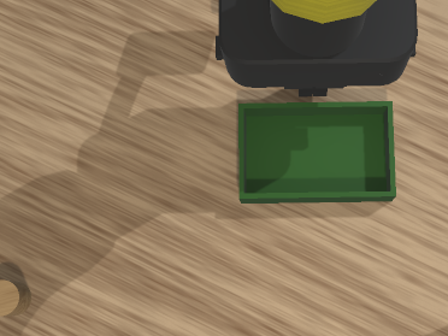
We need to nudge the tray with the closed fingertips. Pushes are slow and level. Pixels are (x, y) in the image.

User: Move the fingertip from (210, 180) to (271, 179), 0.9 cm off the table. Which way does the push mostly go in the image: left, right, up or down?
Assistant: right

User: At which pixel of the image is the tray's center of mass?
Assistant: (315, 154)

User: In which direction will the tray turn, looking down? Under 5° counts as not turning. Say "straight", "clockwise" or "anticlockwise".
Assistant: anticlockwise
